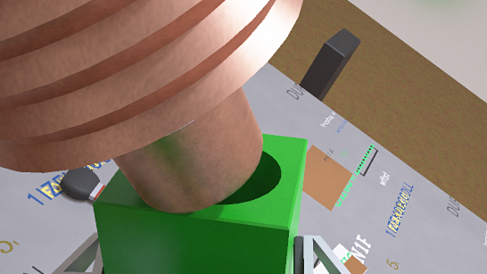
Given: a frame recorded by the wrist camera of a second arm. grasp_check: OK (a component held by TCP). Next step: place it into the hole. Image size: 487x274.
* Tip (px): (201, 164)
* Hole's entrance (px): (218, 169)
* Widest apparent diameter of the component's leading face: 129 px
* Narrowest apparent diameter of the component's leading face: 76 px
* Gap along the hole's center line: 5.1 mm
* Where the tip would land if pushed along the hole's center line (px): (202, 188)
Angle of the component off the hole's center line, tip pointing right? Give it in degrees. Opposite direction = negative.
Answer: 23
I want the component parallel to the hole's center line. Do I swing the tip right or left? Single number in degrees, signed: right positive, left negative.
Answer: -23
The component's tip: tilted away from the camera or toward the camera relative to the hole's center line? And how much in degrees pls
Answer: Away, 10°
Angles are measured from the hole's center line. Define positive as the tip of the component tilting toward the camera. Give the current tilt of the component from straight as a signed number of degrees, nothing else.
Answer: -10
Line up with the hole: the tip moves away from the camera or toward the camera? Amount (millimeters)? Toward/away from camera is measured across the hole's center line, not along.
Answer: Away, 7.0 mm
